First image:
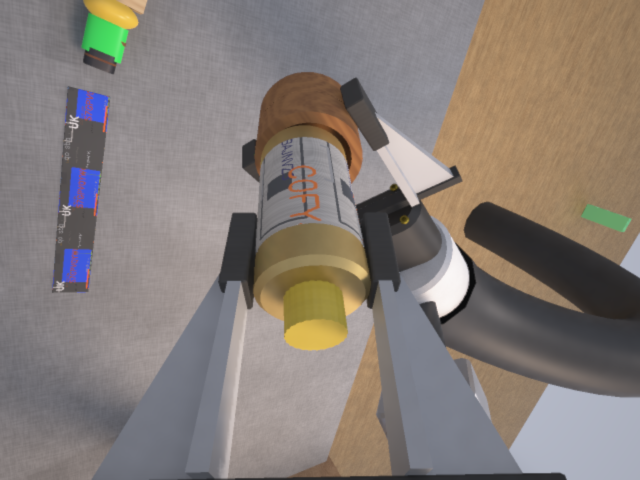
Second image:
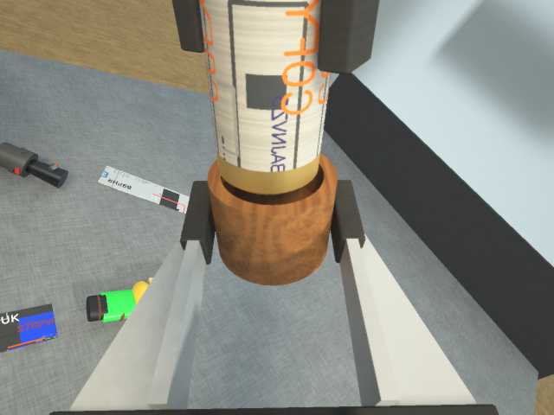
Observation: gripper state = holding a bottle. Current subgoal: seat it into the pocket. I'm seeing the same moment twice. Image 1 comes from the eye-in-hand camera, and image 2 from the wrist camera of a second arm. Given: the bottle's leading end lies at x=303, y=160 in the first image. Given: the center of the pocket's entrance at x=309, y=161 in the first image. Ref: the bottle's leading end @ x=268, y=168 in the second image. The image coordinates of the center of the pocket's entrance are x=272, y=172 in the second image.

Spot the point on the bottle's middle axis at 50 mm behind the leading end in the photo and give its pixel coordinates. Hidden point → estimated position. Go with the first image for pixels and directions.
x=310, y=253
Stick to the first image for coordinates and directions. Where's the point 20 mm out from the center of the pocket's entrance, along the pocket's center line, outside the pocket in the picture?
x=310, y=193
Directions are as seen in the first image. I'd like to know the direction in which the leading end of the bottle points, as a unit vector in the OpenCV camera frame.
[-0.07, -0.74, 0.67]
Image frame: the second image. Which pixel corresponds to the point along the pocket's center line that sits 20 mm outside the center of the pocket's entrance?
x=272, y=117
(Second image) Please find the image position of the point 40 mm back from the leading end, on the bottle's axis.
x=269, y=42
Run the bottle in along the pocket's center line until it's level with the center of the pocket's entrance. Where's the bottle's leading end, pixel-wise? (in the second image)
x=268, y=169
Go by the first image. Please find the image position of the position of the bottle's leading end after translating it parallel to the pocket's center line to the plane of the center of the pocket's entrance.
x=303, y=159
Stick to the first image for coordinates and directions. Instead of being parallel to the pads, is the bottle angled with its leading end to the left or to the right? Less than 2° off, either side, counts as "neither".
Left
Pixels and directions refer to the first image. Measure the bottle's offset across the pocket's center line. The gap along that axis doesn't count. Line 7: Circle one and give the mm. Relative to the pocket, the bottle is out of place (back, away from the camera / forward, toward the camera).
Forward, toward the camera, 1.0 mm
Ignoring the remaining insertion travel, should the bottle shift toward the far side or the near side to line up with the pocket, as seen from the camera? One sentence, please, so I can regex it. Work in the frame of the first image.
It should shift toward the far side.
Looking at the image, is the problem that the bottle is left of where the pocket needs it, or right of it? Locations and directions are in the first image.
It's left of it.
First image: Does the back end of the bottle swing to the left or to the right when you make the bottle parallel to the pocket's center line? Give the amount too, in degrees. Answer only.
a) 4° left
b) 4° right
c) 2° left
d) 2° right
c
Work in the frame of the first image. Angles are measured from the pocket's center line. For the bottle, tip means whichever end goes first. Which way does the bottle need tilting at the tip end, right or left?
Right
